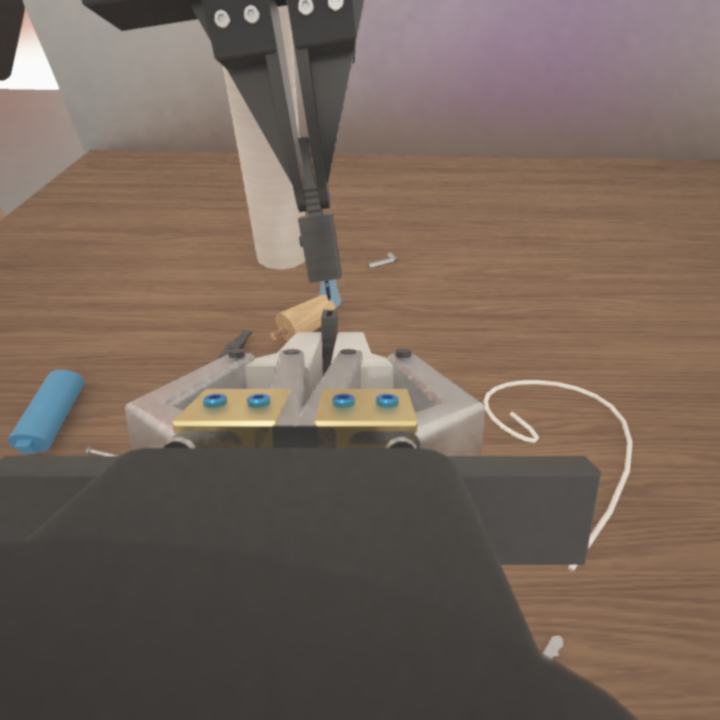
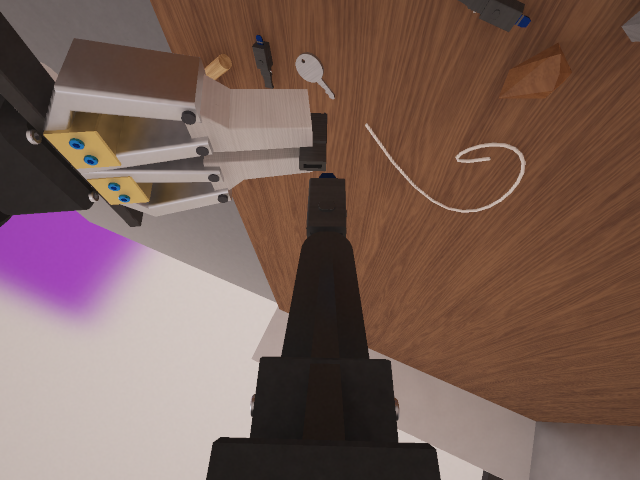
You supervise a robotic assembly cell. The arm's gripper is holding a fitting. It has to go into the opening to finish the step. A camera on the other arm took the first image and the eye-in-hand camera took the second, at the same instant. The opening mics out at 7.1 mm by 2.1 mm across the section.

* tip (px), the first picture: x=329, y=299
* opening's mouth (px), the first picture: x=329, y=313
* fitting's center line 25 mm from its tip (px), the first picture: x=318, y=230
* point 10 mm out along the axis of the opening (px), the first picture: x=328, y=286
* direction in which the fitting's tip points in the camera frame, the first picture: [0.13, 0.91, 0.38]
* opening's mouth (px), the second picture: x=312, y=166
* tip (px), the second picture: x=327, y=173
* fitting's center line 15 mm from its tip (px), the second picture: x=326, y=203
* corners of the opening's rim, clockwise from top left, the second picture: x=303, y=164, x=321, y=164, x=321, y=168, x=303, y=167
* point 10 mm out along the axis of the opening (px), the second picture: x=311, y=187
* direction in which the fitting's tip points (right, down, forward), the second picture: [0.03, -0.81, 0.58]
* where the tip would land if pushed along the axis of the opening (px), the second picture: x=327, y=166
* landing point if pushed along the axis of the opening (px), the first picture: x=329, y=309
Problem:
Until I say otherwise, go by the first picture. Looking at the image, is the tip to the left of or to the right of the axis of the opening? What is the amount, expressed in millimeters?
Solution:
0 mm
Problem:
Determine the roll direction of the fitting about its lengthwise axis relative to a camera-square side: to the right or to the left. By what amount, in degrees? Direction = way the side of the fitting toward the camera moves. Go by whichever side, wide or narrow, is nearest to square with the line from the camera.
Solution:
Hard to tell from this view: probably between 27° left and 1° right. A closer look or another angle would help.
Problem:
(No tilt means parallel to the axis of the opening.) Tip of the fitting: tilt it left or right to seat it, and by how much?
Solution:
Left by 7°
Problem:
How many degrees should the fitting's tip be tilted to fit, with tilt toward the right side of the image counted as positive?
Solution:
-7°
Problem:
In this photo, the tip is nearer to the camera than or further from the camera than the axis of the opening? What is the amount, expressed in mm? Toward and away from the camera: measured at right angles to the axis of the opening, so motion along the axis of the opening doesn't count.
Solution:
further, 6 mm
